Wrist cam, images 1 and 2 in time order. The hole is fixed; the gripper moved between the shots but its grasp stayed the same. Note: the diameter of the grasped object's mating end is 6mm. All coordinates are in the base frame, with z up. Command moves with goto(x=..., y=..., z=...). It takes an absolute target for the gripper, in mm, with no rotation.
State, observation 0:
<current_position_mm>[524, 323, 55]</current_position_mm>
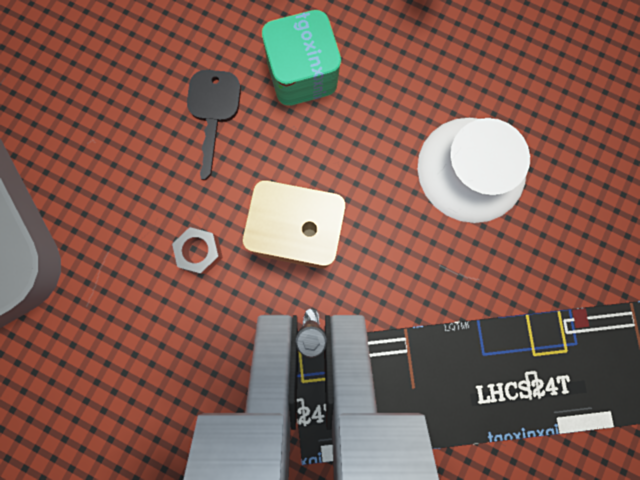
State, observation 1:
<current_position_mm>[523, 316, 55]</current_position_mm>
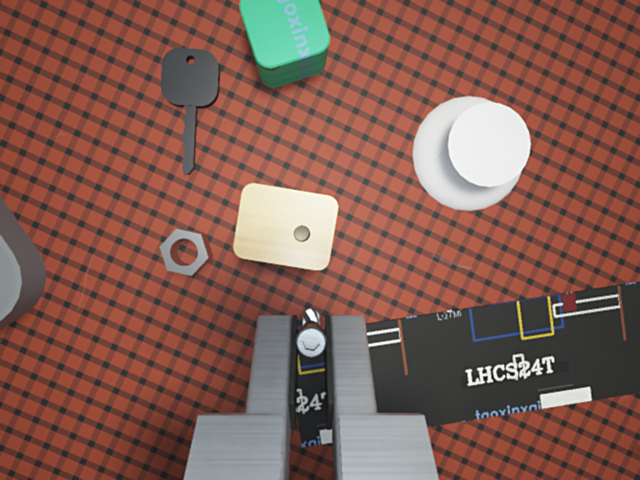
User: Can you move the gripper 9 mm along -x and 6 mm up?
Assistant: goto(x=514, y=316, z=61)
